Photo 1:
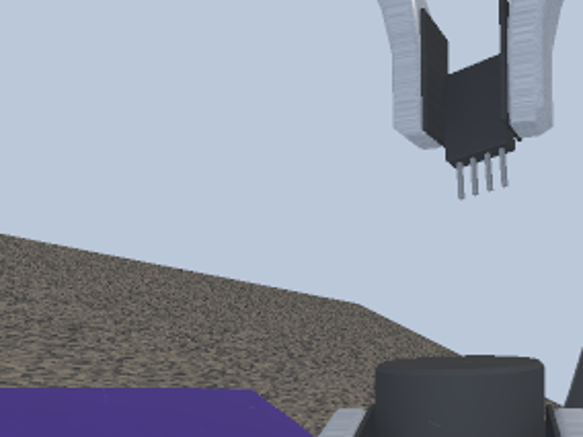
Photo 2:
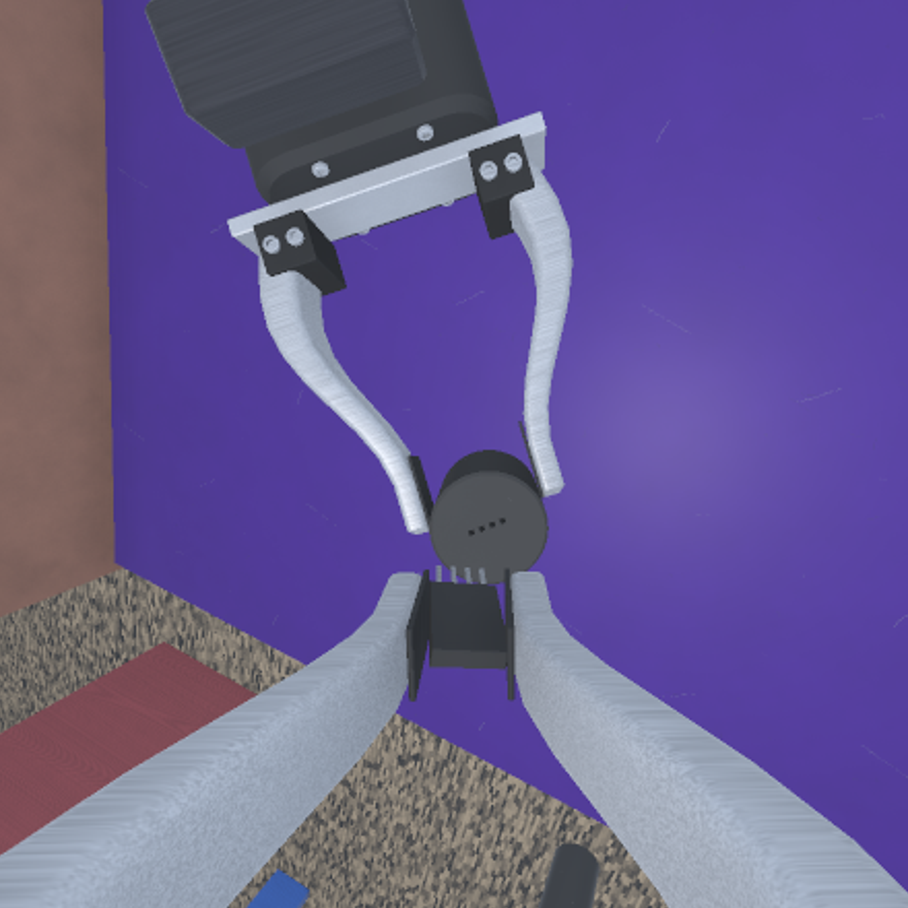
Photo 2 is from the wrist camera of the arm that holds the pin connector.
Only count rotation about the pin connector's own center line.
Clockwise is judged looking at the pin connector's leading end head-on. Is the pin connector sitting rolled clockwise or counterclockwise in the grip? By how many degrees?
Counterclockwise, 10°
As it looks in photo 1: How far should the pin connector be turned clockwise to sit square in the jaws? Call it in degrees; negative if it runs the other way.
+10
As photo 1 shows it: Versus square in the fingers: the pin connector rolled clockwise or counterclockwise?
Counterclockwise
